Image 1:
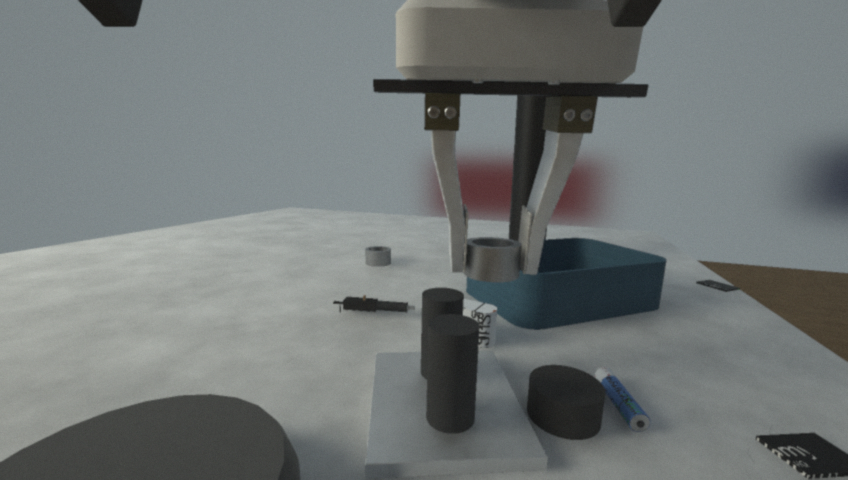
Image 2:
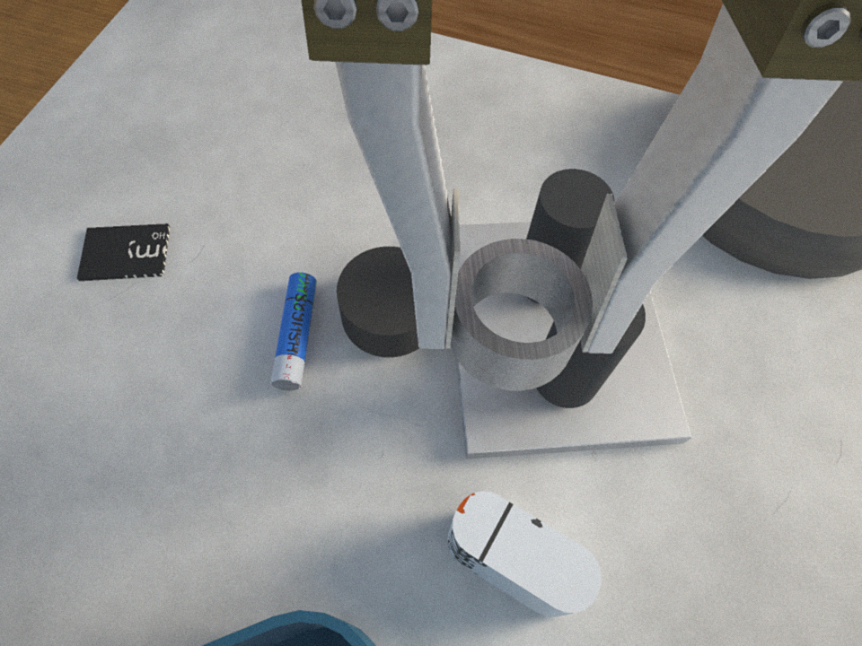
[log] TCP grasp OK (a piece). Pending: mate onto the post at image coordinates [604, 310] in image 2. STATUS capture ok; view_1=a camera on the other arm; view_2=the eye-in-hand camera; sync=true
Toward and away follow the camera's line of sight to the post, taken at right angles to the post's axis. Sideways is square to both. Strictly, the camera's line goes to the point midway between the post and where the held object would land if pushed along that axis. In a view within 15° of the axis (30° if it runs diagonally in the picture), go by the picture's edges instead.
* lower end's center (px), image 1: (490, 274)
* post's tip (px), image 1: (442, 294)
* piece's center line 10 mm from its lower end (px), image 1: (491, 257)
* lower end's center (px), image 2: (511, 332)
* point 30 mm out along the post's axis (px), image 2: (638, 250)
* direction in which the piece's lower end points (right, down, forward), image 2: [-0.04, 0.46, 0.89]
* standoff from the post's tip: 8.9 mm
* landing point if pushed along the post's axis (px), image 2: (506, 347)
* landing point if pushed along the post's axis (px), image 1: (490, 288)
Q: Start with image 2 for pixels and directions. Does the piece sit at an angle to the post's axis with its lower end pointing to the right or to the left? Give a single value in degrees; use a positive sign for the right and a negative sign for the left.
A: 0
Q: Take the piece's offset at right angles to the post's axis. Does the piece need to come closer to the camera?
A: No.
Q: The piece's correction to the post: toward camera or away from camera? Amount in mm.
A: Away from camera, 23.7 mm.
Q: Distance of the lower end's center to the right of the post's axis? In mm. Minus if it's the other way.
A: -20.3
